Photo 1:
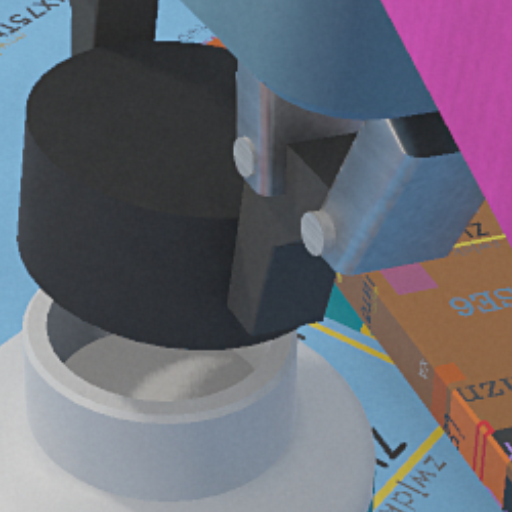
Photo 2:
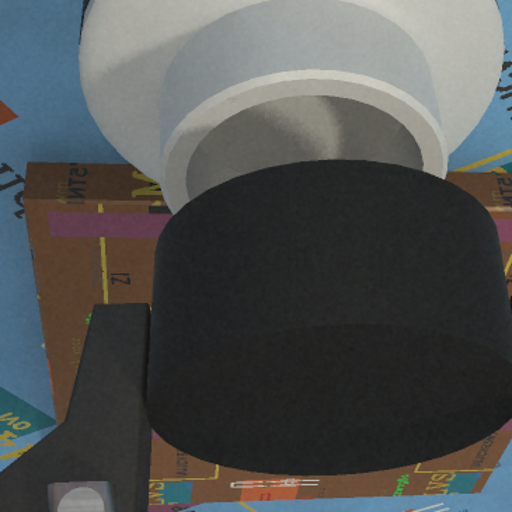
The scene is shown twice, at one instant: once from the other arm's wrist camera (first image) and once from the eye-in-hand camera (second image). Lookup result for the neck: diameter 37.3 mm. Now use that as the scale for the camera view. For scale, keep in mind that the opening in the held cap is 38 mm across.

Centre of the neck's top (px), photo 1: (158, 324)
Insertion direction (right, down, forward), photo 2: [-0.10, -0.78, 0.62]
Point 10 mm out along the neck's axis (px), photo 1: (157, 264)
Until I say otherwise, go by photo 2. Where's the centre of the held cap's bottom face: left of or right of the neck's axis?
Right
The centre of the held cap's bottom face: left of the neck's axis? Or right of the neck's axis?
Right
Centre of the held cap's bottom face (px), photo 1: (173, 247)
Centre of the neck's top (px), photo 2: (305, 180)
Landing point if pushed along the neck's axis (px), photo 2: (321, 197)
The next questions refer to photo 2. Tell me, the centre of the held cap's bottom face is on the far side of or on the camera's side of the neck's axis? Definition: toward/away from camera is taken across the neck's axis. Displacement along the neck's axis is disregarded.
Far side
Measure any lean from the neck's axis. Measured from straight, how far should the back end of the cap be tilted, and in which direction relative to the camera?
5.1°, toward the camera
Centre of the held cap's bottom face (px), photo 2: (328, 260)
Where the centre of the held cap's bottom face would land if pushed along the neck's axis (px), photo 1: (174, 309)
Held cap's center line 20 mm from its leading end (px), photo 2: (336, 410)
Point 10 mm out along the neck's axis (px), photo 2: (311, 242)
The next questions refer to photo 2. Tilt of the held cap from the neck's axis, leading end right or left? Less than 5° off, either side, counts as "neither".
neither
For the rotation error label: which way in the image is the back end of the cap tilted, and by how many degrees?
Left, 2.7°
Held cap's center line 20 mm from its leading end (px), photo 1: (188, 122)
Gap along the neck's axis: 10.4 mm
